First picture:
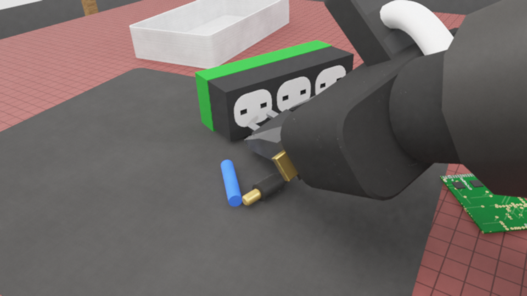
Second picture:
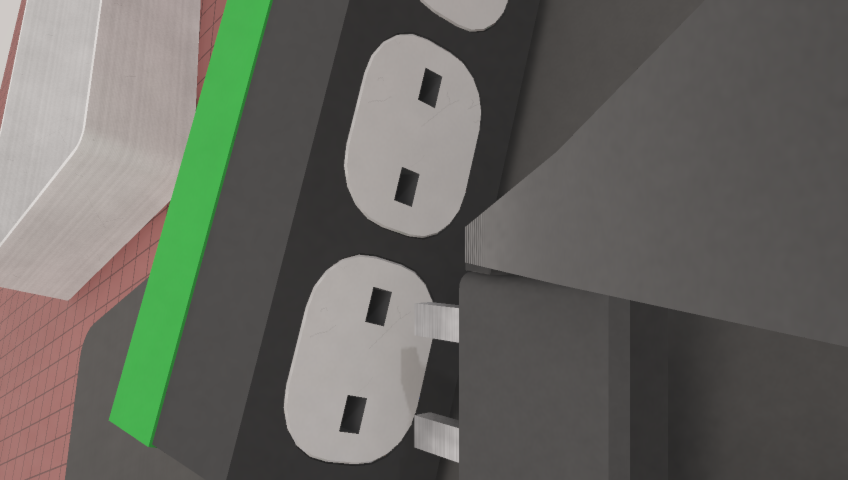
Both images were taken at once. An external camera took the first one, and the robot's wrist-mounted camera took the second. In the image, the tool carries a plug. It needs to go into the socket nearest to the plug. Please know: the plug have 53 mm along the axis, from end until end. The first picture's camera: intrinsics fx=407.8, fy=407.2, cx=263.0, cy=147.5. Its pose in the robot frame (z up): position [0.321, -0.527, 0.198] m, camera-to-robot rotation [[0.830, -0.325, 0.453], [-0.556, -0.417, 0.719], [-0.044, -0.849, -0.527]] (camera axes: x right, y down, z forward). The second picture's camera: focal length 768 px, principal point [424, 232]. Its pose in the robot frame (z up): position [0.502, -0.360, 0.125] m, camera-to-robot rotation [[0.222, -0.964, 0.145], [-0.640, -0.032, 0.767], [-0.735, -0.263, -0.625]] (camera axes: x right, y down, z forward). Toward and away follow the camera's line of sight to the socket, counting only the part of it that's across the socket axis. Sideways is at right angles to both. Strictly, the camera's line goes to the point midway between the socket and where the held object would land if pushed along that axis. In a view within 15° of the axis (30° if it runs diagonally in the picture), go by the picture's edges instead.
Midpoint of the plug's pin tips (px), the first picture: [259, 119]
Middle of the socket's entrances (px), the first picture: [253, 108]
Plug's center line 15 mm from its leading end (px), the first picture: [268, 124]
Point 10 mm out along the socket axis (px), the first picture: [259, 112]
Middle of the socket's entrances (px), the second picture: [366, 360]
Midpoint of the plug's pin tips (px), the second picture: [420, 373]
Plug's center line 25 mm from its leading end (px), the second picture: [511, 394]
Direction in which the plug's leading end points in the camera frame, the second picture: [-0.63, 0.00, 0.77]
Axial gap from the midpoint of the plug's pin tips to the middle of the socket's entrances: 8.9 mm
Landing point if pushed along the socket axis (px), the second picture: [393, 366]
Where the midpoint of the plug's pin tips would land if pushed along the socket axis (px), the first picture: [254, 115]
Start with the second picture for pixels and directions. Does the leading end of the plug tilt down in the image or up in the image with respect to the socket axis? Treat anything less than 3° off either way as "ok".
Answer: ok
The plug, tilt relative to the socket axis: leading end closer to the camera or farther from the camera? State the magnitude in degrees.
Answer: 1° farther
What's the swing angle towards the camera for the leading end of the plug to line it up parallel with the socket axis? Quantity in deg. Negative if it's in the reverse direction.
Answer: 1
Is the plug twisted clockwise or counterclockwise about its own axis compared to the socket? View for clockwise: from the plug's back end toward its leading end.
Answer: Counterclockwise
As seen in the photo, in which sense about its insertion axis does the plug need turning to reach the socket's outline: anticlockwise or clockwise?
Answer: clockwise
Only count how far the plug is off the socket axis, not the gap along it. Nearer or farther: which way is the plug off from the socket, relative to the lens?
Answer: Farther
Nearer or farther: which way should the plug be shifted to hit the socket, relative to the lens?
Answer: Nearer
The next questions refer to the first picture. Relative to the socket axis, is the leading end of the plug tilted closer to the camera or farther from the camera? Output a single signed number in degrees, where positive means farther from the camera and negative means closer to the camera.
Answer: -1
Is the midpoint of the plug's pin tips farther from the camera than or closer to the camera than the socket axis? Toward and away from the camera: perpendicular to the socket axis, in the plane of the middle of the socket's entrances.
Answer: Farther
